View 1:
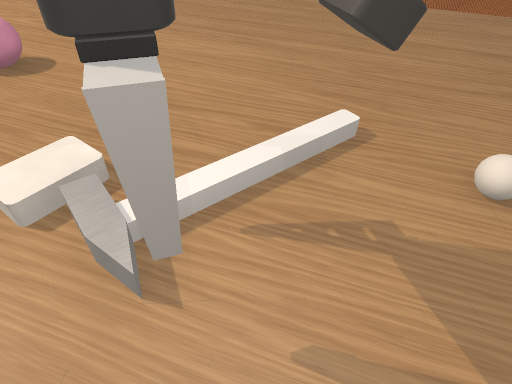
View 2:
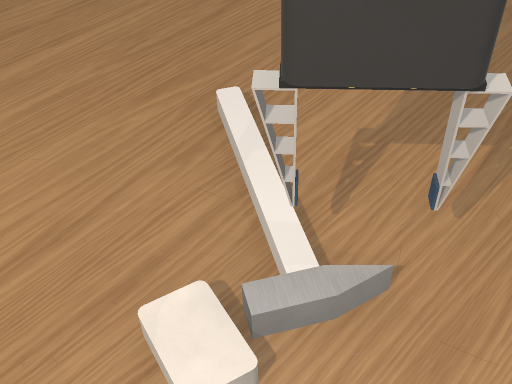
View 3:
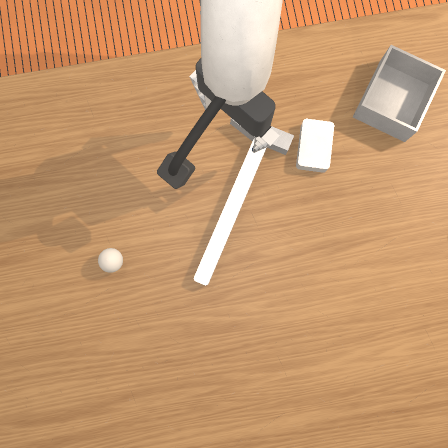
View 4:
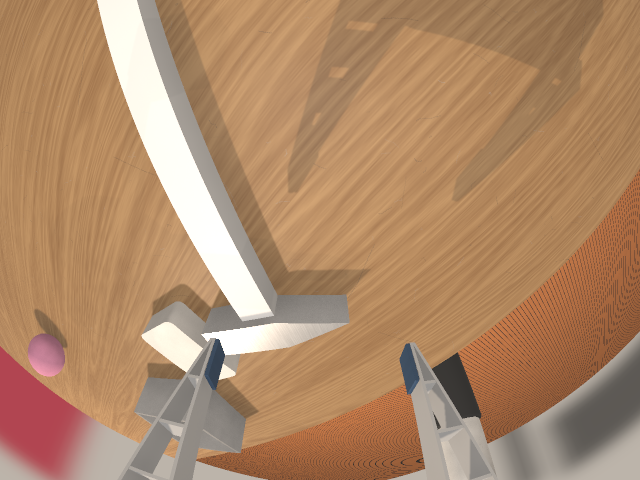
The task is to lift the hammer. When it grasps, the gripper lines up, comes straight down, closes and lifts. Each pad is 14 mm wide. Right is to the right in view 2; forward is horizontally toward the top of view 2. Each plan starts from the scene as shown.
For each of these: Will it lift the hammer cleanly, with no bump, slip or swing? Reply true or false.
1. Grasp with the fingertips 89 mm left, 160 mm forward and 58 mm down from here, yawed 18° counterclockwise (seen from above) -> false
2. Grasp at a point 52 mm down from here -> false
